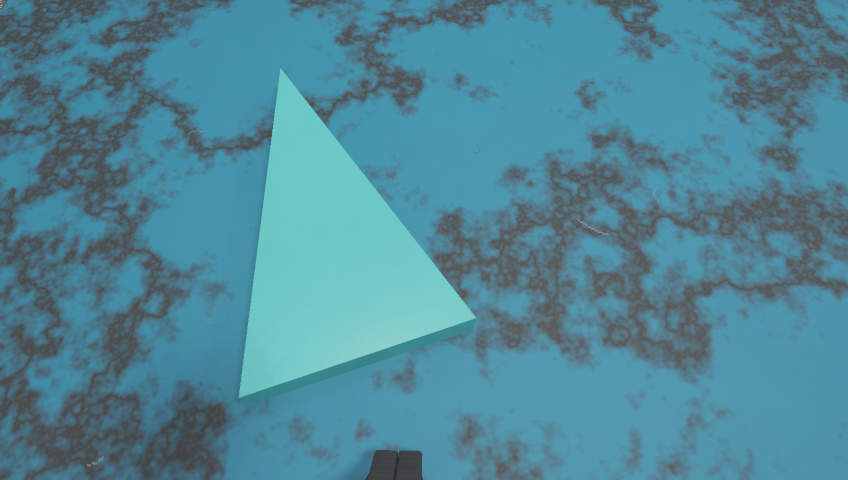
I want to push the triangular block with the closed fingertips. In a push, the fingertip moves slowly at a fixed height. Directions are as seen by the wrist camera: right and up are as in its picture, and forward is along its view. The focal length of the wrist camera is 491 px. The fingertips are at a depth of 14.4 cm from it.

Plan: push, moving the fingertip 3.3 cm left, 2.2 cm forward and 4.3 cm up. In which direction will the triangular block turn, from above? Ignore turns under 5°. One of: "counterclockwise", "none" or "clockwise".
clockwise

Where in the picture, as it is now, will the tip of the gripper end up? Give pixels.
(303, 305)

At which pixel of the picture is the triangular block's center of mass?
(332, 248)

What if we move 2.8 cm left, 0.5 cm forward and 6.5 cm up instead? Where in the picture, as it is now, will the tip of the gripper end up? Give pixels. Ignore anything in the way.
(308, 242)

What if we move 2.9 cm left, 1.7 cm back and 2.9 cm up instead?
(284, 380)
